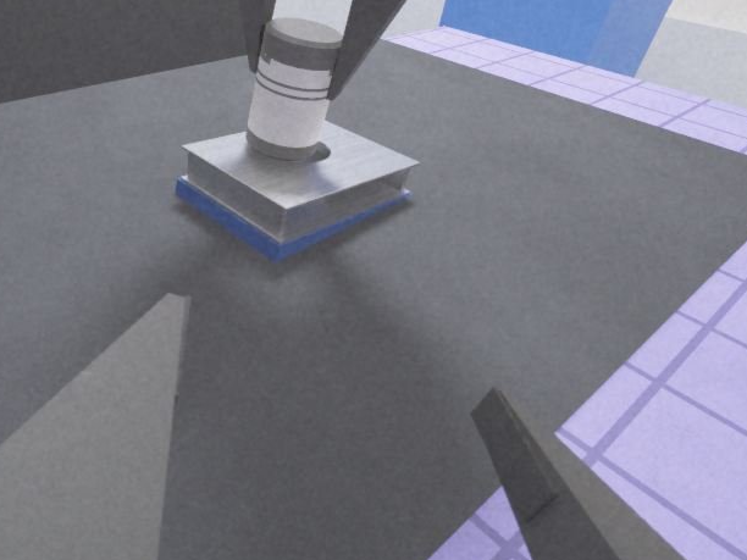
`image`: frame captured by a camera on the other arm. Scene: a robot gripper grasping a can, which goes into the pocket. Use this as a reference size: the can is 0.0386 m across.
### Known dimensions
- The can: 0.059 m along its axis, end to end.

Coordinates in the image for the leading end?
[280, 145]
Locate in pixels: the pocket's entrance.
[294, 147]
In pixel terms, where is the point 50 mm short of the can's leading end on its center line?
[302, 48]
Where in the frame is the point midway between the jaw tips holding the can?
[293, 84]
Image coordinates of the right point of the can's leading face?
[311, 151]
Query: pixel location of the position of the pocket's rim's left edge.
[257, 141]
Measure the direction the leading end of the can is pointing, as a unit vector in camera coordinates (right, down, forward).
[-0.16, 0.74, 0.66]
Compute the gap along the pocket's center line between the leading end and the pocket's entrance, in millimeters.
1.8 mm
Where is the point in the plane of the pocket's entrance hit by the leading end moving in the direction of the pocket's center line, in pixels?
[279, 148]
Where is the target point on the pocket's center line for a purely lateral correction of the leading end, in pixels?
[294, 143]
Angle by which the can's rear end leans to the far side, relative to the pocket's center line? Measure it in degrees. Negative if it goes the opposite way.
-4
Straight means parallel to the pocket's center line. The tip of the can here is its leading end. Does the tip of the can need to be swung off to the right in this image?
Yes.
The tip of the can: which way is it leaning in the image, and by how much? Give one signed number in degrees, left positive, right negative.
4°
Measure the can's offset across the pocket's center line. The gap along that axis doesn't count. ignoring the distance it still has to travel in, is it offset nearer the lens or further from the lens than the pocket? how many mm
nearer the lens, 4.8 mm
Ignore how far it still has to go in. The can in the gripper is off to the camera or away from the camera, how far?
To the camera, 4.8 mm.
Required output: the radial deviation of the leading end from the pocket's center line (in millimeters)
9.0 mm
